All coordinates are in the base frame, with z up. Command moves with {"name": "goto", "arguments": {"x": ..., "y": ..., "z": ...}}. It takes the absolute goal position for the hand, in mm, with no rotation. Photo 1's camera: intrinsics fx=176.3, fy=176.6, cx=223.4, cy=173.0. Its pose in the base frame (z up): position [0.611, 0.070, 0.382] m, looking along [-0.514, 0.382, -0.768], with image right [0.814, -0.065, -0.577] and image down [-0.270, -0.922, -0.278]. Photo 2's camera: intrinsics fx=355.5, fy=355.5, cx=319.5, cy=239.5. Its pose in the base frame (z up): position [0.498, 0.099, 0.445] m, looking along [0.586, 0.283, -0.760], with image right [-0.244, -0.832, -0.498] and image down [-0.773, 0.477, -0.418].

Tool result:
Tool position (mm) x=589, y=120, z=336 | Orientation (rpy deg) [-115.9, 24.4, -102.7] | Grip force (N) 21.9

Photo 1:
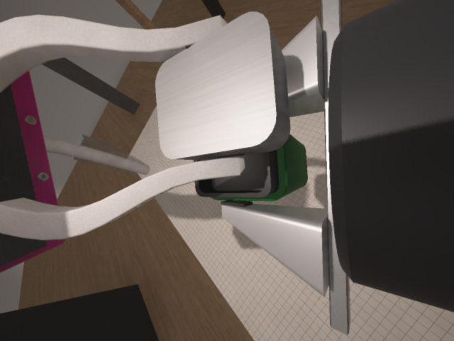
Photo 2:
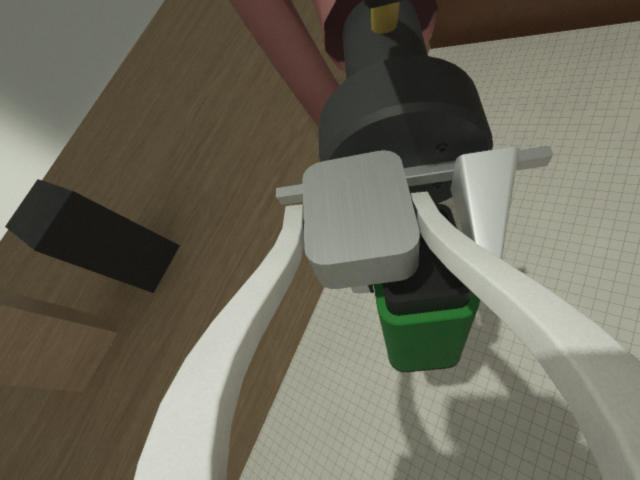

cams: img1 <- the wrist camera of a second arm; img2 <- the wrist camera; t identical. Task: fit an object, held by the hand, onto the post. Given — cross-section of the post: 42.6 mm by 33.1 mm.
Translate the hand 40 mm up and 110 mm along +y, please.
{"name": "goto", "arguments": {"x": 589, "y": 230, "z": 376}}

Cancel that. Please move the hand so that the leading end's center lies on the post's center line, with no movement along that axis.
{"name": "goto", "arguments": {"x": 577, "y": 101, "z": 330}}
